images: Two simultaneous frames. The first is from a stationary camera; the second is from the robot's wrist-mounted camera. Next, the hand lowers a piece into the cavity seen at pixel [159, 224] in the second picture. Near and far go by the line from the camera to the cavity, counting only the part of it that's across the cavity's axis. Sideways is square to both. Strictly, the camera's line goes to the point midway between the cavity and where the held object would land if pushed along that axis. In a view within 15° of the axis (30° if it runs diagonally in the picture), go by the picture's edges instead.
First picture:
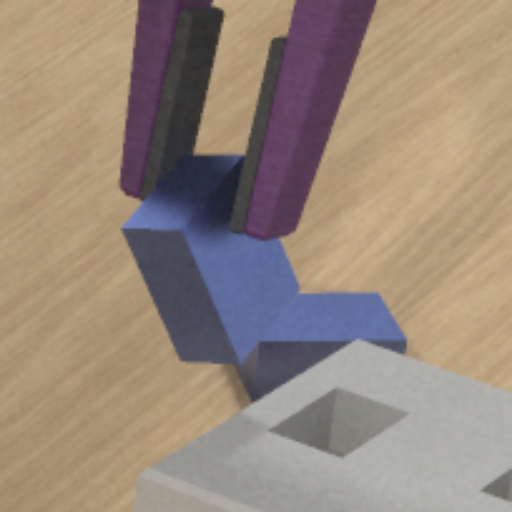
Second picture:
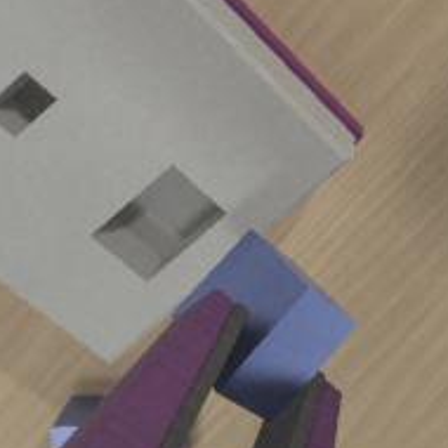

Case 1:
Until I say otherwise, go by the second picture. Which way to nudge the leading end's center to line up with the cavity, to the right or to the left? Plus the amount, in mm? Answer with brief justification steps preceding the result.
Leading end at [235, 287], cavity at [159, 224]
Gap along the axis ≈ 13.0 mm
Pushed straight in, it lands at [248, 252]
Its miss has a component of 92.2 px to the right
Scale that way ≈ 6.05 px/mm
Offset = 92.2 / 6.05 = 15.2 mm
So: left, 15.2 mm
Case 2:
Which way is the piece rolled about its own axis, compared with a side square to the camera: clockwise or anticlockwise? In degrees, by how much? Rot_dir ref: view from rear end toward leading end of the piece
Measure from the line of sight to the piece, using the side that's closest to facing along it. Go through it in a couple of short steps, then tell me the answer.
Across its leading end, its midline runs from [196, 330] to [273, 245]
Square to the camera, that would run from [187, 322] to [281, 253]
So it's rolled about 14° anticlockwise
So: anticlockwise, 14°
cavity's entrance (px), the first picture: [339, 422]
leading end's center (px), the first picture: [240, 325]
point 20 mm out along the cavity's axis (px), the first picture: [356, 294]
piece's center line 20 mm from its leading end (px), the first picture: [191, 211]
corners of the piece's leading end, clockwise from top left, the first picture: [240, 286], [300, 288], [240, 364], [180, 361]
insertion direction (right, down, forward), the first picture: [-0.04, 0.88, 0.47]
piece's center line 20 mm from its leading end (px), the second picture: [281, 345]
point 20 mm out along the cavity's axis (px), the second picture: [121, 278]
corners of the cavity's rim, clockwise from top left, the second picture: [90, 236], [172, 164], [227, 213], [146, 282]
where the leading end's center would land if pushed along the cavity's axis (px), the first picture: [231, 407]
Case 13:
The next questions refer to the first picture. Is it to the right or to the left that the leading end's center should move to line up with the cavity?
right
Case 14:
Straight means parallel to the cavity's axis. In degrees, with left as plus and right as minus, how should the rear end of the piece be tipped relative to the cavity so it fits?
-25°
